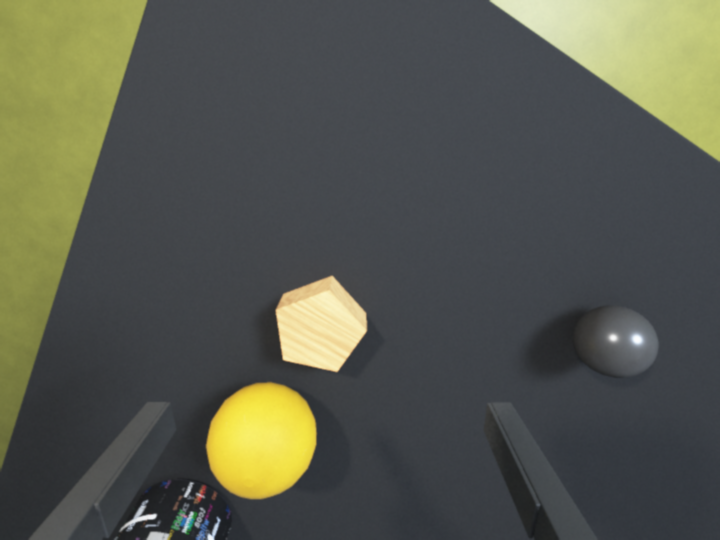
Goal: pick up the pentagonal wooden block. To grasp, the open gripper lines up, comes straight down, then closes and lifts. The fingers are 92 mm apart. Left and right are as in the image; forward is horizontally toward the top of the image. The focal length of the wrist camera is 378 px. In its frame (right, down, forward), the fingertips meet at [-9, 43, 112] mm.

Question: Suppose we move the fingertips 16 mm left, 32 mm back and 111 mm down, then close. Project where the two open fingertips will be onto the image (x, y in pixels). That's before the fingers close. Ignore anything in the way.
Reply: [242, 331] and [395, 331]

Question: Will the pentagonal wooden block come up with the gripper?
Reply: Yes

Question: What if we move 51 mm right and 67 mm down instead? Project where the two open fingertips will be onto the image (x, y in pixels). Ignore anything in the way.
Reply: [350, 314] and [549, 314]
